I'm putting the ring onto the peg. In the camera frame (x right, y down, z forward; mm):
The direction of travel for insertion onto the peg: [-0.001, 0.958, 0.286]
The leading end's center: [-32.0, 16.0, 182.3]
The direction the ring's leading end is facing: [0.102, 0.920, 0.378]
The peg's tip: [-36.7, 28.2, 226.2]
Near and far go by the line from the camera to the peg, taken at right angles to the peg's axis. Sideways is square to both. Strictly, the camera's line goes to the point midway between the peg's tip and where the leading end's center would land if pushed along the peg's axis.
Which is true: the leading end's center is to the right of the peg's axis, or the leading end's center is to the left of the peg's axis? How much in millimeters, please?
2.3 mm left

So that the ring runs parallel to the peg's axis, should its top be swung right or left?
right

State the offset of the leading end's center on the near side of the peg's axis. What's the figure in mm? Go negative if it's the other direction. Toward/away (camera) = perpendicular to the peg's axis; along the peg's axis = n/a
38.7

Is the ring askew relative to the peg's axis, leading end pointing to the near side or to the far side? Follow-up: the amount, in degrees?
5° to the far side
